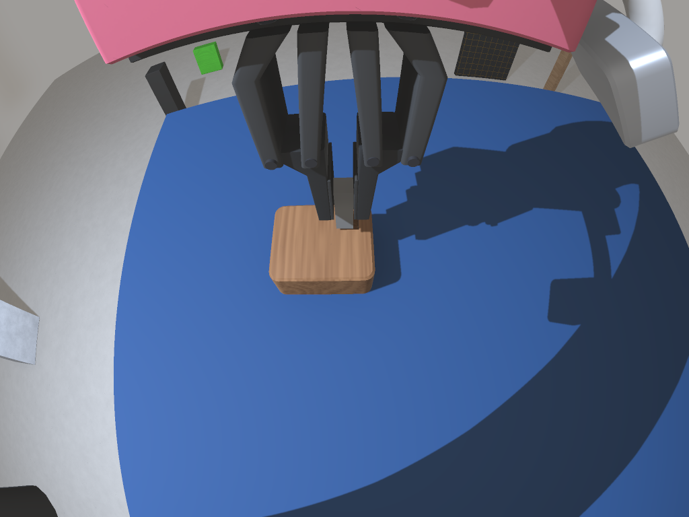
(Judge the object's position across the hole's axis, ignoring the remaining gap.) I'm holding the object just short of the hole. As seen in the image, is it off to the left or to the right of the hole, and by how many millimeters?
To the left, 2.7 mm

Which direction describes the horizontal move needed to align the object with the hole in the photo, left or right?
Right

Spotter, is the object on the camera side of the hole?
Yes
